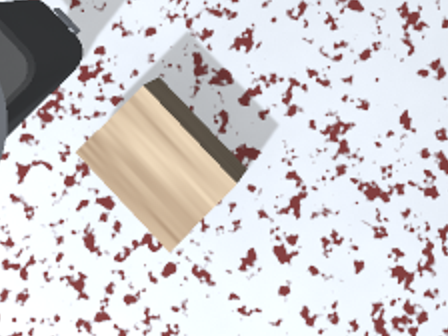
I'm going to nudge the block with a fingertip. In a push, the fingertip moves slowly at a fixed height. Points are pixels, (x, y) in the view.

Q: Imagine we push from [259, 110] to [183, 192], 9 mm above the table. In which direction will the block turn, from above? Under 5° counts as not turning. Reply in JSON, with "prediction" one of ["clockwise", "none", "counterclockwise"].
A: {"prediction": "clockwise"}
